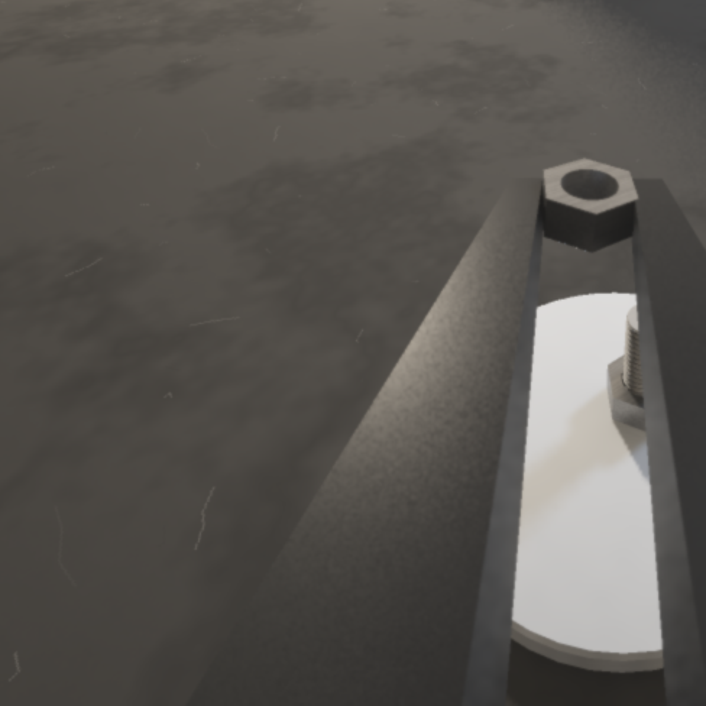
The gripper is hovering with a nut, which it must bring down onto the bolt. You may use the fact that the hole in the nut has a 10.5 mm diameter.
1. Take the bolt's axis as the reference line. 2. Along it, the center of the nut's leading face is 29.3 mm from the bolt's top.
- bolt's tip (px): (648, 317)
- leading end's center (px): (586, 222)
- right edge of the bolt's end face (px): (670, 318)
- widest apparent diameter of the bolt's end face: 44 px
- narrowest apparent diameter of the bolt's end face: 33 px
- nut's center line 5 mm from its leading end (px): (588, 200)
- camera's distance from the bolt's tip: 13.6 cm
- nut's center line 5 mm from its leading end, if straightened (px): (586, 201)
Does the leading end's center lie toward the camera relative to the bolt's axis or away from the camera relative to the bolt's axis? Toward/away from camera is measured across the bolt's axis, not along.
toward
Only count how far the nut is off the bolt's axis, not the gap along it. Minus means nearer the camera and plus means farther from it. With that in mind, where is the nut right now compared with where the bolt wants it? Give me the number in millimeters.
-5 mm
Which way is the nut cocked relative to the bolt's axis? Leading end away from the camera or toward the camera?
toward
